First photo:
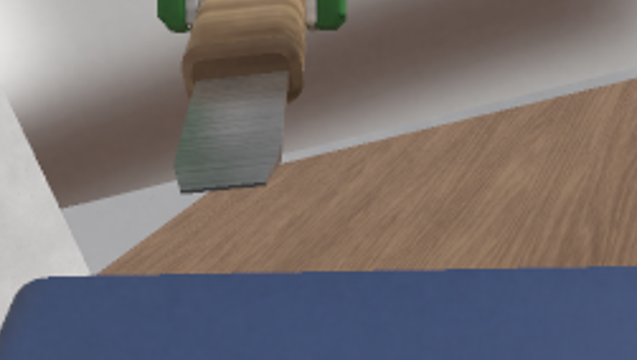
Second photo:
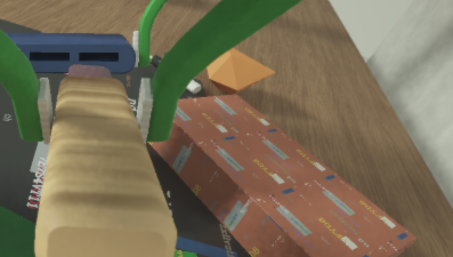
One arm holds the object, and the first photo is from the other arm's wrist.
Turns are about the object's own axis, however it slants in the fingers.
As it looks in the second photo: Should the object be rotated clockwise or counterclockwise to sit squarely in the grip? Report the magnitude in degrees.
counterclockwise, 5°

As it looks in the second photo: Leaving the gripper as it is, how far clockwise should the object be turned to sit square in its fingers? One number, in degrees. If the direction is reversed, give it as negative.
-5

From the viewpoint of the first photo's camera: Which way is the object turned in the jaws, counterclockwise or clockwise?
counterclockwise
